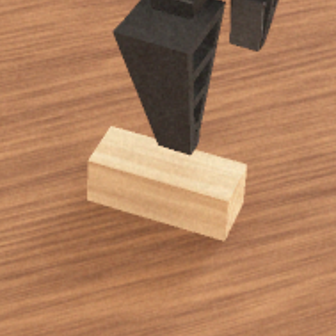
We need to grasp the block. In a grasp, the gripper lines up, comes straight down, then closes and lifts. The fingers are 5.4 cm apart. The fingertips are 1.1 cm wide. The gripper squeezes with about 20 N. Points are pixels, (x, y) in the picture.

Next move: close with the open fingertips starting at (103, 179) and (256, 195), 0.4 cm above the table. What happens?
A finger hits the block on the way in.
